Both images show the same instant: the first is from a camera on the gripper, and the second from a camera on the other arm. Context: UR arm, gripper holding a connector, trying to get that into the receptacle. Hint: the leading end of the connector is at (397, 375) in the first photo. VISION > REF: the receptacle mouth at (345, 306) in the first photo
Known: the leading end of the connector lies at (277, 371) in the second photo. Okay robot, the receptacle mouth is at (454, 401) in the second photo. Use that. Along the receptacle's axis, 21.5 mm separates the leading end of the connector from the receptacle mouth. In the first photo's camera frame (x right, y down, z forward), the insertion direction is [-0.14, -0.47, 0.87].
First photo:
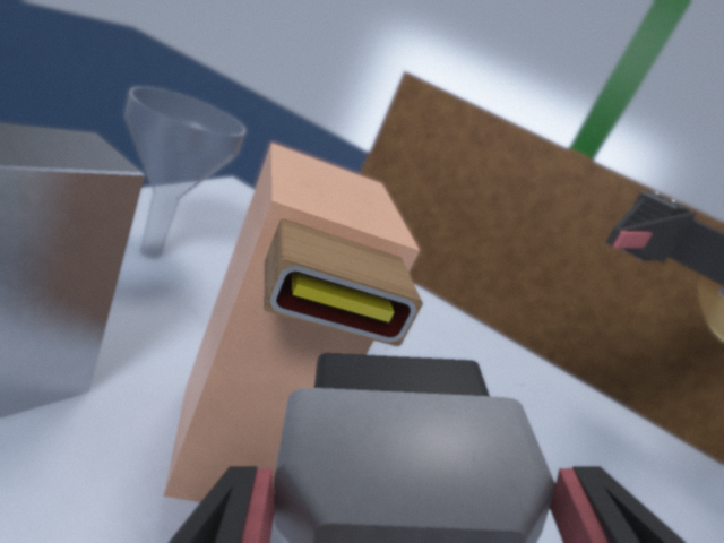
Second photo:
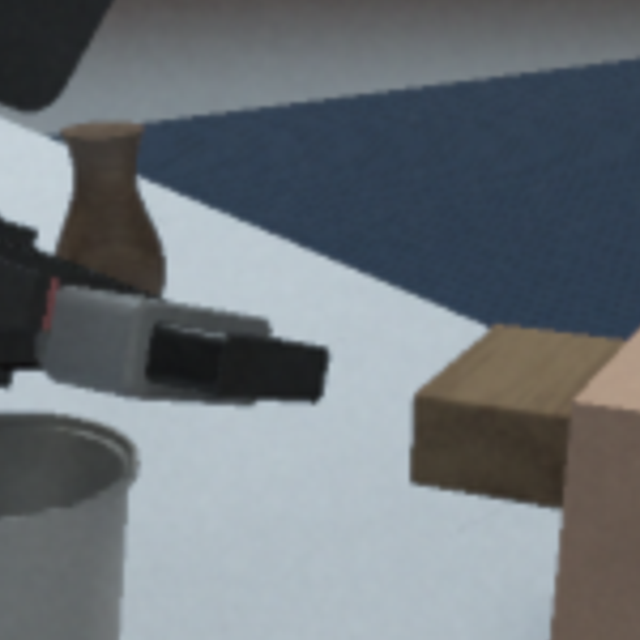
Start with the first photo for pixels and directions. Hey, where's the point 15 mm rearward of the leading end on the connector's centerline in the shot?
(405, 446)

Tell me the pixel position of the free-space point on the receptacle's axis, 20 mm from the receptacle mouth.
(361, 373)

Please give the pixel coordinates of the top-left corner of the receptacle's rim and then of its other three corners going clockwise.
(288, 268), (414, 306), (396, 339), (273, 305)

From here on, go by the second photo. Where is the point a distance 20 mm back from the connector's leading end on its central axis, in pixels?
(150, 346)

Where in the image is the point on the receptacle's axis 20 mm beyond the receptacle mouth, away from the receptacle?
(304, 379)

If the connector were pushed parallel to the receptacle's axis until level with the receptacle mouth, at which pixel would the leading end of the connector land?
(441, 395)

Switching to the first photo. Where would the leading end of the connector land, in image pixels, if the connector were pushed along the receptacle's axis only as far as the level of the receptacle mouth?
(373, 302)

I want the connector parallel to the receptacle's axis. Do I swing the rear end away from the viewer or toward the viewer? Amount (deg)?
4° away

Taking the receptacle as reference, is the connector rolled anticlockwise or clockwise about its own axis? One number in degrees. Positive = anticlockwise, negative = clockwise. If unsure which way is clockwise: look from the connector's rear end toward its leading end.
19

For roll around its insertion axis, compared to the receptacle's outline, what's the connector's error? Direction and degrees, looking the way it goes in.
Counterclockwise 19°

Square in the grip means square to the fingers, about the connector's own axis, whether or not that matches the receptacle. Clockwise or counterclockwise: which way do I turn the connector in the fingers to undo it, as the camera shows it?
counterclockwise

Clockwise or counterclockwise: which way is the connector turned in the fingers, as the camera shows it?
clockwise

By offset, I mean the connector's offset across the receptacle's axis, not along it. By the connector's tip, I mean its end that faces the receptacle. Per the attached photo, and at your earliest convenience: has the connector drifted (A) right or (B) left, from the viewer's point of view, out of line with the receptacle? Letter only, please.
A

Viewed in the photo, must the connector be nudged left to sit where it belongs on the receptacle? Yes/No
Yes

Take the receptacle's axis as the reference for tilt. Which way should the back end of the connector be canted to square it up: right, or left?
It should be canted right.
